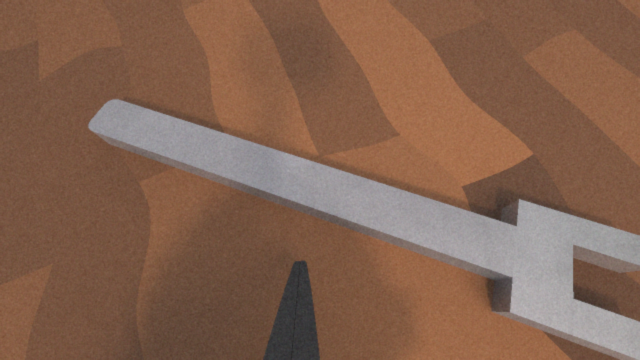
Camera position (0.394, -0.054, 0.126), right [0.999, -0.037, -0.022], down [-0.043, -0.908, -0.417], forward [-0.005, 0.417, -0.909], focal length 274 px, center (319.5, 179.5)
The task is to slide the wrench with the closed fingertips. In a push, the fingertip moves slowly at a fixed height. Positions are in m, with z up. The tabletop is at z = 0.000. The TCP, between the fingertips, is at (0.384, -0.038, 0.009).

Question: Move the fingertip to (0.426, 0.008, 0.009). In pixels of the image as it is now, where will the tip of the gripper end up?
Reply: (387, 162)

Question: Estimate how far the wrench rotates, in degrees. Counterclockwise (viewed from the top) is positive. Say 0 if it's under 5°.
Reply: 0
